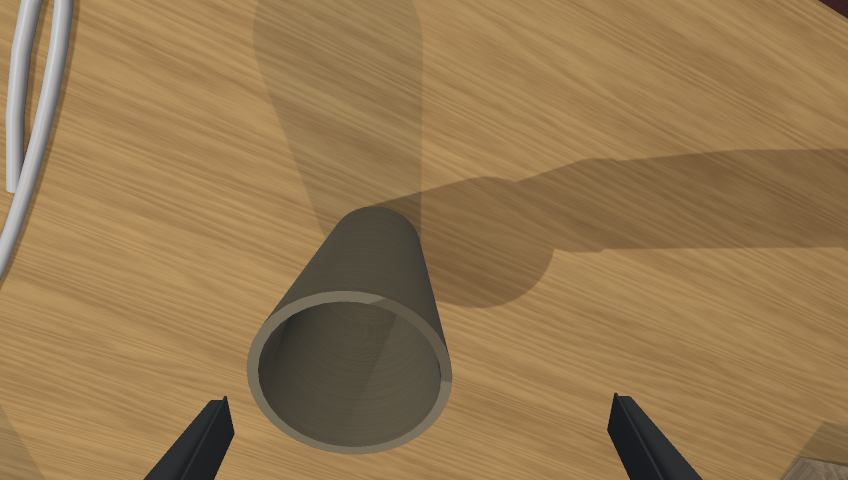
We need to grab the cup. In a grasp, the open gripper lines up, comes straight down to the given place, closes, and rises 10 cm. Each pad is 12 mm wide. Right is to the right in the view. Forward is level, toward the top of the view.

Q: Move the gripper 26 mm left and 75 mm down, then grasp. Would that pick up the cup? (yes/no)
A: yes
